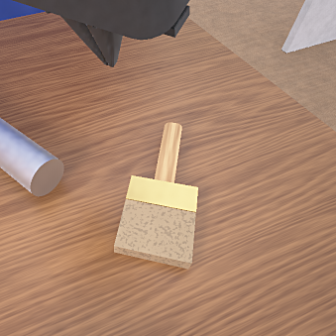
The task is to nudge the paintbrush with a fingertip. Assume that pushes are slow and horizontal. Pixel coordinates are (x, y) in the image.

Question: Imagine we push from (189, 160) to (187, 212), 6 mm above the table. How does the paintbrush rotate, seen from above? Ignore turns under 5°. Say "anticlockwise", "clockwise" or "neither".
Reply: clockwise
